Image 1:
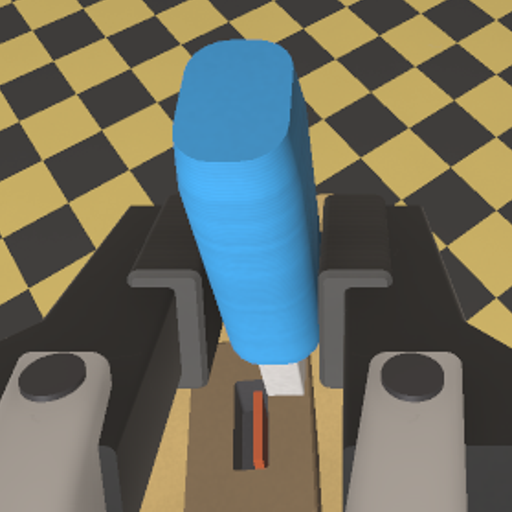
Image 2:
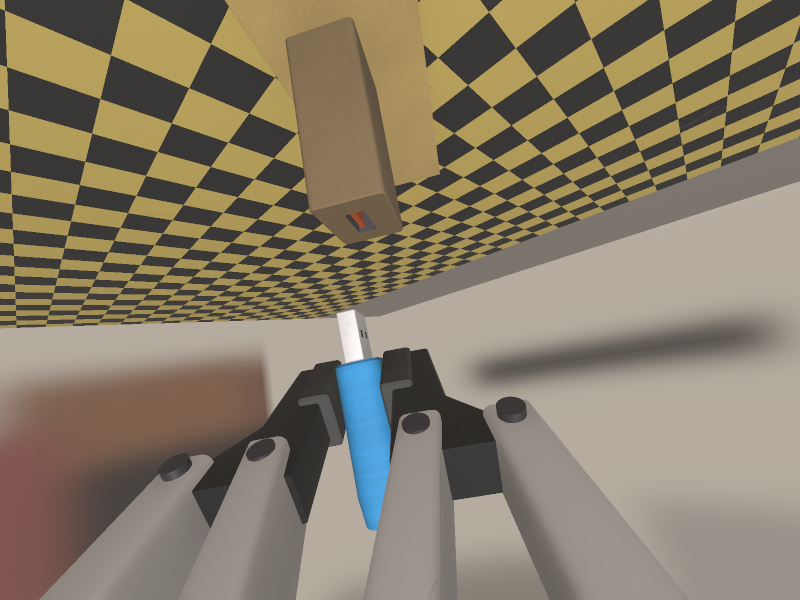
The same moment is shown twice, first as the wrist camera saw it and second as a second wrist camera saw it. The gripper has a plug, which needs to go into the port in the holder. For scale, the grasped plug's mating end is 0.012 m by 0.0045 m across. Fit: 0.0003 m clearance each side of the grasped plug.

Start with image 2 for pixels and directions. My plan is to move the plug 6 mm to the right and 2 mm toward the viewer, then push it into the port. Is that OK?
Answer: No. Twist the plug 5° anticlockwise, as seen from its back end. Then make that move, and guide it straight in.

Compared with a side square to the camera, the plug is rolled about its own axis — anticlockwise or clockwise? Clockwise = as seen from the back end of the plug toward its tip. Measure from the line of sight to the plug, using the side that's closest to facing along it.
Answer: Anticlockwise
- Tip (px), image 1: [288, 347]
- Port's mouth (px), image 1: [251, 423]
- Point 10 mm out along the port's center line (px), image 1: [244, 395]
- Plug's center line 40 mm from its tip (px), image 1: [246, 148]
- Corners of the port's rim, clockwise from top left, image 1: [234, 381], [268, 378], [269, 468], [232, 471]
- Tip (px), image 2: [351, 314]
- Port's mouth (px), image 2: [361, 222]
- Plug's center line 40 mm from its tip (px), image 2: [383, 482]
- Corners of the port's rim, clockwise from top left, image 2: [344, 215], [364, 210], [377, 228], [359, 233]
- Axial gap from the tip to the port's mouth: 23 mm
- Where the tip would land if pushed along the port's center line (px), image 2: [337, 229]
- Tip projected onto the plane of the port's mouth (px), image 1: [297, 416]

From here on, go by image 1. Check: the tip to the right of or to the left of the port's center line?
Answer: Right

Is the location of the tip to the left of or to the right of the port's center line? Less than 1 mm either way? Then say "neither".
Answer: Right
